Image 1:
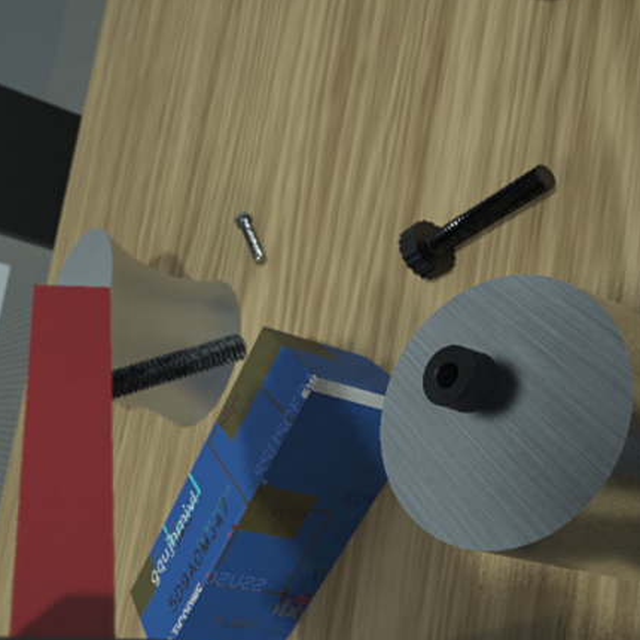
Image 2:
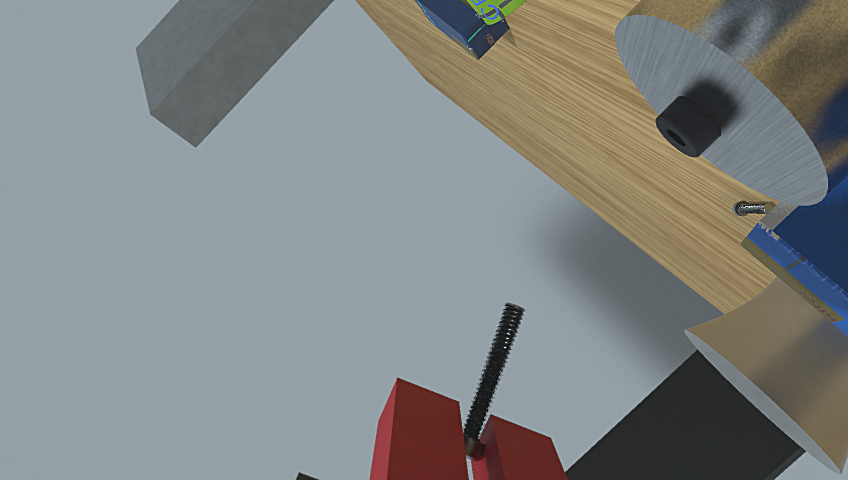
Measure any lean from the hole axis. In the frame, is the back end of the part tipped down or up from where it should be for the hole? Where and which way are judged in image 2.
down

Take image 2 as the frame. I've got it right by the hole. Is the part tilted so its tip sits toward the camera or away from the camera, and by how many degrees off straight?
Tip away from the camera, 15°

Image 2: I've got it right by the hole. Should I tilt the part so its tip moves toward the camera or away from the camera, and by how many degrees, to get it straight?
Tip toward the camera, 15°

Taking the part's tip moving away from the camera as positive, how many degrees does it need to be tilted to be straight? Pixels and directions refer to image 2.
-15°

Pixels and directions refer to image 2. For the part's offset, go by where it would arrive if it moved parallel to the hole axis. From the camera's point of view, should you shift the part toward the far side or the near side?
The far side

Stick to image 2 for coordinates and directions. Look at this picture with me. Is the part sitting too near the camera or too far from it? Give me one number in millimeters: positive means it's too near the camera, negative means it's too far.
+7 mm

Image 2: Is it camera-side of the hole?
Yes.
